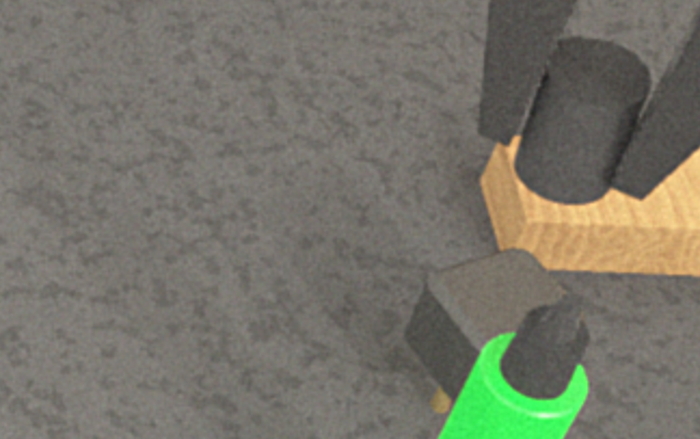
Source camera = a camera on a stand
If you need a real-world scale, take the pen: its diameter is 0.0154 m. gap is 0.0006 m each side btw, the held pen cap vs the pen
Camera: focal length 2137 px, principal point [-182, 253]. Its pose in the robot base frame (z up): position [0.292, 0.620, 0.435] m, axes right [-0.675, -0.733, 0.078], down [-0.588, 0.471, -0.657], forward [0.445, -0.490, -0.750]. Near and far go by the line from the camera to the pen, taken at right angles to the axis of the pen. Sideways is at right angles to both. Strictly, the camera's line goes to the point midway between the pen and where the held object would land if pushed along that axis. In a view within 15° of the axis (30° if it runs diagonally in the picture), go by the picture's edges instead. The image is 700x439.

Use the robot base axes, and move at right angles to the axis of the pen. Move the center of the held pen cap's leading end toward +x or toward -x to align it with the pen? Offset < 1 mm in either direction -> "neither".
-x
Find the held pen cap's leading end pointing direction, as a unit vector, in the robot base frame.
[-0.07, -0.04, -1.00]
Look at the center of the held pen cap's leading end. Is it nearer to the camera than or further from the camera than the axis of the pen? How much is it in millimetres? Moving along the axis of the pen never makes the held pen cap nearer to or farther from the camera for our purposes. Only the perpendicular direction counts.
Further, 18.4 mm
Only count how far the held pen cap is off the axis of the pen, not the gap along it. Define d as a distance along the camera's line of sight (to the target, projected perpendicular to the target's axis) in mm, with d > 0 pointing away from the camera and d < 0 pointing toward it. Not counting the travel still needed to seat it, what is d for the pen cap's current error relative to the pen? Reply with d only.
18.4
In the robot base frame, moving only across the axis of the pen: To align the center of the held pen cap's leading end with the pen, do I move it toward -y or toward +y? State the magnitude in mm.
+y, 14.0 mm
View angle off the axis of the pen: 46 degrees
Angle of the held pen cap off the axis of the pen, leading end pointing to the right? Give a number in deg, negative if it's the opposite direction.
+4
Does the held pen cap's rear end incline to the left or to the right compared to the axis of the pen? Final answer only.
Left
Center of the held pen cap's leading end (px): [562, 171]
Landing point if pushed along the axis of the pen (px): [539, 218]
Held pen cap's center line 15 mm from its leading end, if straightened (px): [587, 121]
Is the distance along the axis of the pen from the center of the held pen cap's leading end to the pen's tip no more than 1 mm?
No
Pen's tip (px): [572, 300]
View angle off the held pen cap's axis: 48 degrees
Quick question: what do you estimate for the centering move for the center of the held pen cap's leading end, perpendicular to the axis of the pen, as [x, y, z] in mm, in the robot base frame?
[-18.0, 14.0, 0.0]
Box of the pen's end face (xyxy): [561, 292, 583, 309]
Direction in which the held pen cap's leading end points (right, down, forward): [0.00, 0.67, 0.74]
